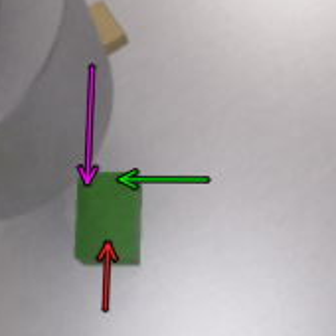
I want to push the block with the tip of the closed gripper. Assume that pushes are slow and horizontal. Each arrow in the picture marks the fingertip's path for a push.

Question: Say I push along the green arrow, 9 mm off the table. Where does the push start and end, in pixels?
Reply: From (207, 179) to (120, 179)

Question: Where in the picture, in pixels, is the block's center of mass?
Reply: (109, 219)

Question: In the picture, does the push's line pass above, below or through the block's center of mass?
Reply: Above it

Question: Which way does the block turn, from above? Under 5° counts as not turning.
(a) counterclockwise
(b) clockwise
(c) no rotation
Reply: a
